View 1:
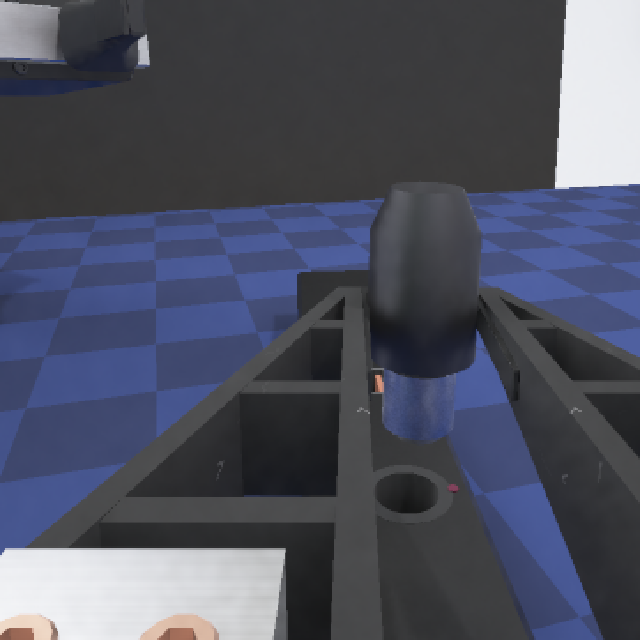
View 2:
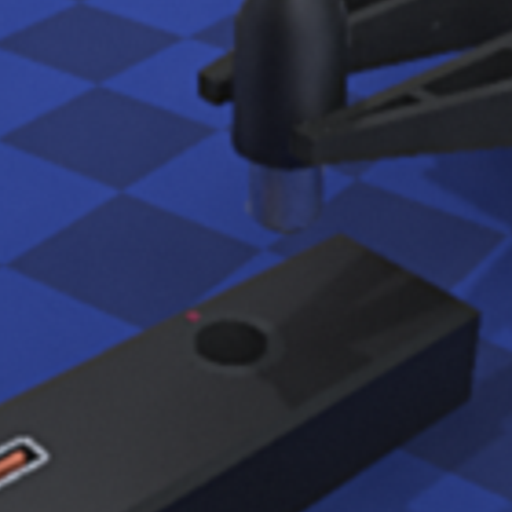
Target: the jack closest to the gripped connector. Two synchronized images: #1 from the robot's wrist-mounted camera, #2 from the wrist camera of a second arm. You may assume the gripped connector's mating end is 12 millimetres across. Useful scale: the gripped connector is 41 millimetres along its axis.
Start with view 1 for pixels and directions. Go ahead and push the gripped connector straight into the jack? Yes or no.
No. Shift the gripped connector 2 mm left and 10 mm away from the camera. Then slide it straight in.
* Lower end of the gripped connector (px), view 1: [417, 430]
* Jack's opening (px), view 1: [406, 492]
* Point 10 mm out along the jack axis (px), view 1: [407, 444]
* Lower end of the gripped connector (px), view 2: [284, 219]
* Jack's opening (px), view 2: [230, 342]
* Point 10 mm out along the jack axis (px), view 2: [233, 290]
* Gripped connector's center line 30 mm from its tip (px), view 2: [291, 48]
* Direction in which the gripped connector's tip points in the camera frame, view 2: [-0.02, 0.91, 0.40]
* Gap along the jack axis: 19 mm
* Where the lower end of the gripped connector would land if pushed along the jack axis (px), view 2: [278, 319]
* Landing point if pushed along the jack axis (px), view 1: [415, 530]
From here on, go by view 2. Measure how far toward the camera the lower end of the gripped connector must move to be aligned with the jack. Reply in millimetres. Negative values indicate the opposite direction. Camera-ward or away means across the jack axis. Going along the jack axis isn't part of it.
+7
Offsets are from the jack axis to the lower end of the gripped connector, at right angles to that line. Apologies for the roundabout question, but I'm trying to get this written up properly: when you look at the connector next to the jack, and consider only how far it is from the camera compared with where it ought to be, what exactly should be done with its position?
Move it closer to the camera
